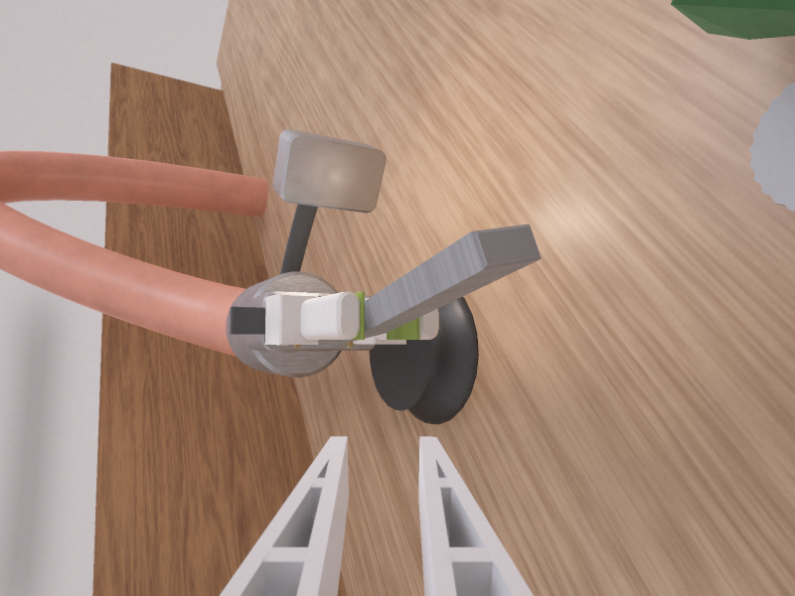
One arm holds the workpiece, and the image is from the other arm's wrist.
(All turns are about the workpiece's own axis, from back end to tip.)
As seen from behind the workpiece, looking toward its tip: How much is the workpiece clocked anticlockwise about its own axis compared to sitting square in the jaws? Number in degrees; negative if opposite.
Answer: -12

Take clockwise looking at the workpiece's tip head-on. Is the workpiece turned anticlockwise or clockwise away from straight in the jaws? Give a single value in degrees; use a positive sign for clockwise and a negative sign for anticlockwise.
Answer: -12
